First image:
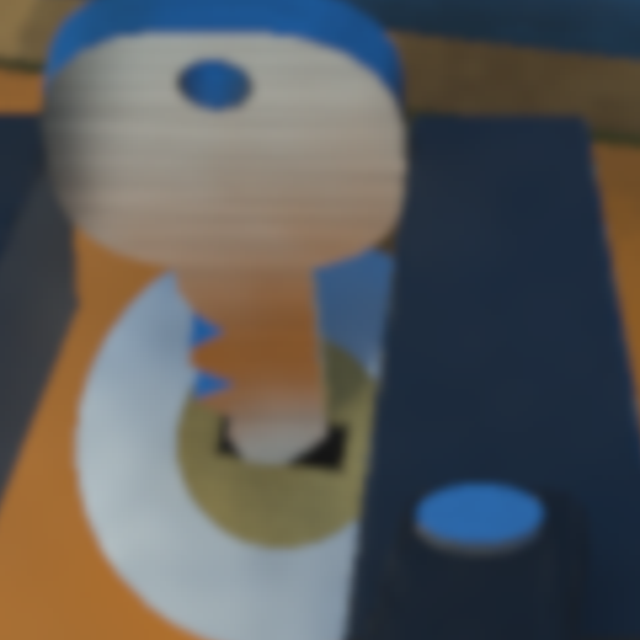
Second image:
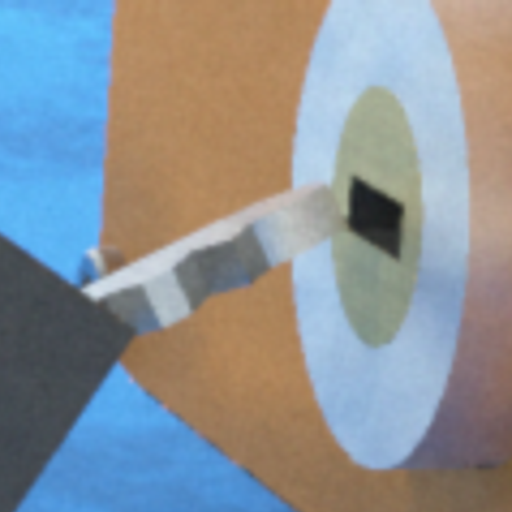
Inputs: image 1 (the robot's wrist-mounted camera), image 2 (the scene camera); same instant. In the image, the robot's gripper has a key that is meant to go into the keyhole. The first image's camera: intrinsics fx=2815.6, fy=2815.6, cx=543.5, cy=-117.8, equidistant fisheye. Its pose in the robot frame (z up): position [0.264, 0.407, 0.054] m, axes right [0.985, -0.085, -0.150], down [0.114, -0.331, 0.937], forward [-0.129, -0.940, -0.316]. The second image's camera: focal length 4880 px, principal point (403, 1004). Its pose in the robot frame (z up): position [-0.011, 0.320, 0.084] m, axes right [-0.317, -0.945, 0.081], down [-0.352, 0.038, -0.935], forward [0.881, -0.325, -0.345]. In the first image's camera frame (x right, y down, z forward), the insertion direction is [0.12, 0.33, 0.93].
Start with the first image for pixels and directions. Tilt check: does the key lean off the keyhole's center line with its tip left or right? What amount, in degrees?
6.2 degrees left

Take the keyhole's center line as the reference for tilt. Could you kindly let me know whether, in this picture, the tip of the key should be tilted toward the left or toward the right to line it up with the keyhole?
The tip should be tilted toward the right.

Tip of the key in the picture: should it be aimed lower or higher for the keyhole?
higher

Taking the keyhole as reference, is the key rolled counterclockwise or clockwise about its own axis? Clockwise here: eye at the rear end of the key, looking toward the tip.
Counterclockwise

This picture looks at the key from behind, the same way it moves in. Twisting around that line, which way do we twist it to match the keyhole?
Clockwise.

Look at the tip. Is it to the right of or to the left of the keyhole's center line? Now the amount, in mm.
0.4 mm left
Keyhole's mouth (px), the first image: (283, 440)
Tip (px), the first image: (267, 445)
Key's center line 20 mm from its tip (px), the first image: (240, 239)
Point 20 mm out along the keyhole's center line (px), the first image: (206, 386)
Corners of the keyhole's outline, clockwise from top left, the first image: (223, 406), (351, 425), (343, 473), (215, 454)
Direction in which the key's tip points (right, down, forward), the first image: [0.00, 0.72, 0.69]
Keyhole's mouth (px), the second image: (375, 217)
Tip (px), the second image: (333, 203)
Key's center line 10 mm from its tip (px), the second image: (164, 287)
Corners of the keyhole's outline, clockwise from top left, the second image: (351, 172), (405, 204), (400, 262), (347, 229)
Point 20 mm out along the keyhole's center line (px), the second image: (10, 214)
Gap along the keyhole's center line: 2.5 mm
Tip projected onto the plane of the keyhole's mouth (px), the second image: (378, 204)
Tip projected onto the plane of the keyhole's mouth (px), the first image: (276, 451)

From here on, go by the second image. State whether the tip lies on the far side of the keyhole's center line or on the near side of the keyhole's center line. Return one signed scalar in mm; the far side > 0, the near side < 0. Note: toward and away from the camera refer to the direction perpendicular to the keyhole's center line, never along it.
-0.5
